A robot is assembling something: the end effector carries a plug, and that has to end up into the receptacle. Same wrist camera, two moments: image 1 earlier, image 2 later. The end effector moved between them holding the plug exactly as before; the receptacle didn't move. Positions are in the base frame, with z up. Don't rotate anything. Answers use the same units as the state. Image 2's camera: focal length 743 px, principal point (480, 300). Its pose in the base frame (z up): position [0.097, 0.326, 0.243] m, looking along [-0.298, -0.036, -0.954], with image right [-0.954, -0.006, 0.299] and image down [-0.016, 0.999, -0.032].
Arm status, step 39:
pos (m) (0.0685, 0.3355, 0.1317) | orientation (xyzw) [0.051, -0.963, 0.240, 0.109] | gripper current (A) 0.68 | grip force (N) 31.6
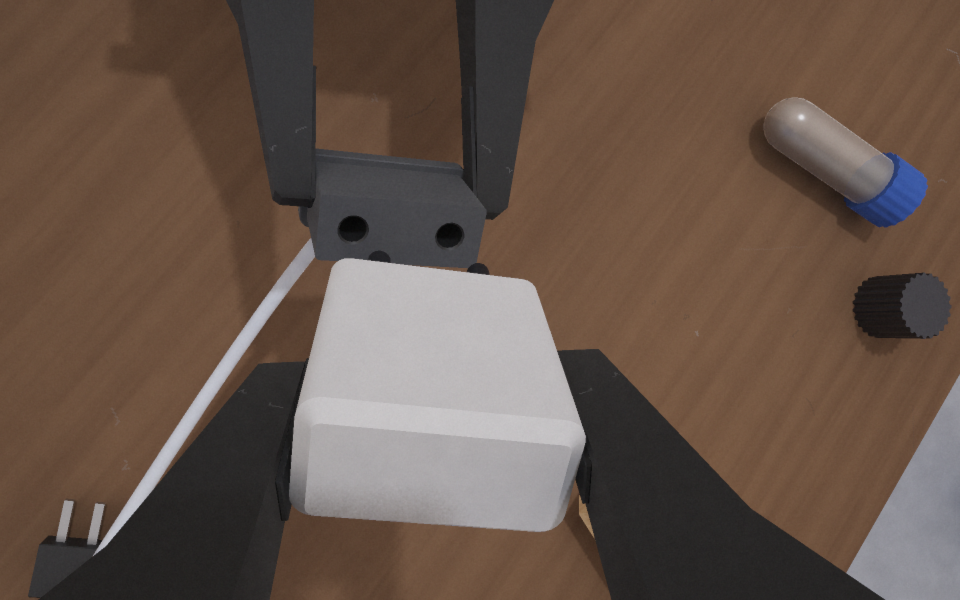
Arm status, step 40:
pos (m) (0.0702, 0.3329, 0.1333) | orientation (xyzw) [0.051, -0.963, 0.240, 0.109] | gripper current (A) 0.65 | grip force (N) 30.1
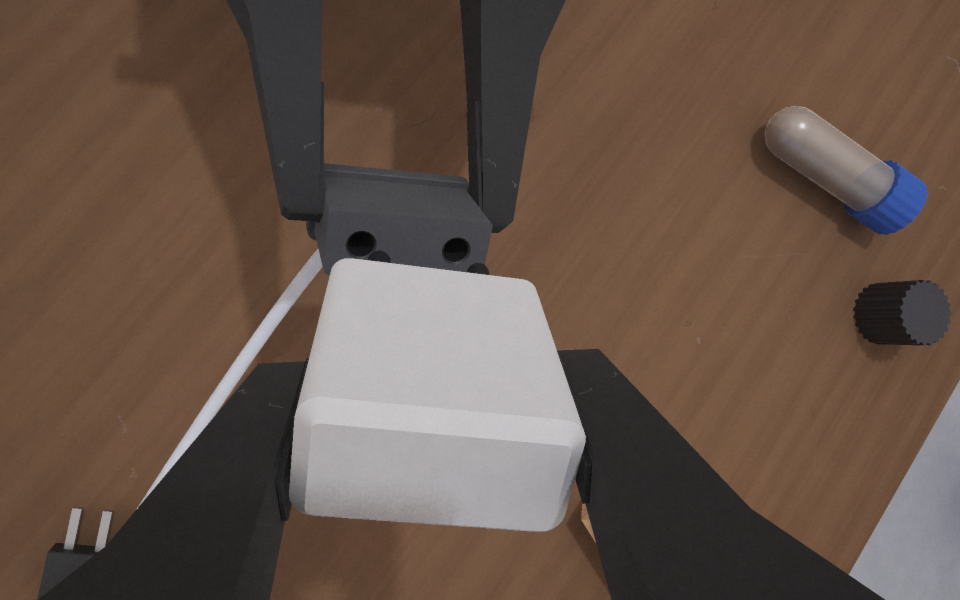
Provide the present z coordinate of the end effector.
0.1333 m
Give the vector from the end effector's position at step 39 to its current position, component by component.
(0.0017, -0.0026, 0.0016)
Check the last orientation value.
[0.051, -0.963, 0.240, 0.109]
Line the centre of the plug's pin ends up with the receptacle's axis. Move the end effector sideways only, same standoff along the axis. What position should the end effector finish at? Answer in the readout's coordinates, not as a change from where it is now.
(0.0732, 0.3315, 0.1342)
